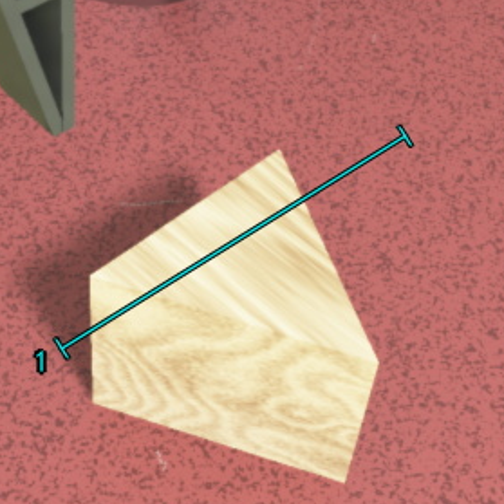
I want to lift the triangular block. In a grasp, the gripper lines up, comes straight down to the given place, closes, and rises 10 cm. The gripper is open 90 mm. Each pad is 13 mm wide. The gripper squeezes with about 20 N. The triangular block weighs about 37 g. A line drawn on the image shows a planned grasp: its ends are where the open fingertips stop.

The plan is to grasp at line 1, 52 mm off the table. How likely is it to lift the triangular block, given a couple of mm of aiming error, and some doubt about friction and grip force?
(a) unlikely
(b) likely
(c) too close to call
a
